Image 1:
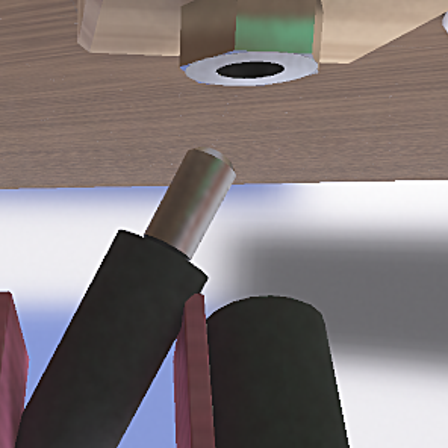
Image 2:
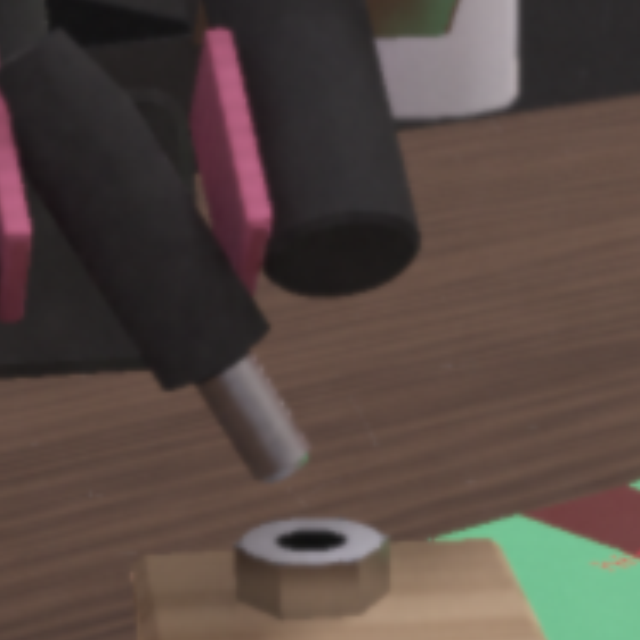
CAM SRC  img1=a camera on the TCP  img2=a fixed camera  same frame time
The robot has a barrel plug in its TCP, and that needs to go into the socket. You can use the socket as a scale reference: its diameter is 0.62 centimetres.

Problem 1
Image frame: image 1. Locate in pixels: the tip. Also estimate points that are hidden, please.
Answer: (215, 157)
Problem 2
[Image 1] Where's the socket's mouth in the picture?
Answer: (249, 70)
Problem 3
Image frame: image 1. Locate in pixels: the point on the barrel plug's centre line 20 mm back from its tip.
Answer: (121, 333)
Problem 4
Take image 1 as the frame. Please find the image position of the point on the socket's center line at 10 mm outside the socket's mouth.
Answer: (243, 182)
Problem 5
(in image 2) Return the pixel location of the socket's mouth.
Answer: (311, 540)
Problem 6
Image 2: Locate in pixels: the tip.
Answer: (287, 470)
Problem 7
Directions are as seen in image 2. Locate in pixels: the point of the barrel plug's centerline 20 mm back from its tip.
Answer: (156, 262)
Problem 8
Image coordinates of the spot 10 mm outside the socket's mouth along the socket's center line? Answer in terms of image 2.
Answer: (306, 428)
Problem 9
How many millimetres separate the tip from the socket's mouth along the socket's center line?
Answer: 7 mm
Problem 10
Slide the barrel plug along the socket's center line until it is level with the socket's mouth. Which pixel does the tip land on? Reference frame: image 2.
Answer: (291, 553)
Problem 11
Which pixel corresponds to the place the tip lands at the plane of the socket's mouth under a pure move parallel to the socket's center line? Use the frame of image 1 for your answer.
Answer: (218, 77)
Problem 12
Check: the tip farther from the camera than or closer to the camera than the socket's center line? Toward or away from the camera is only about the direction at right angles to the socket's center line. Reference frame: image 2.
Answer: Closer
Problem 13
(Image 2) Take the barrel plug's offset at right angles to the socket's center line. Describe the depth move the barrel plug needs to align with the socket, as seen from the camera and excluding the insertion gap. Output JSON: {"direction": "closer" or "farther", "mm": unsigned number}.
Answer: {"direction": "farther", "mm": 3}
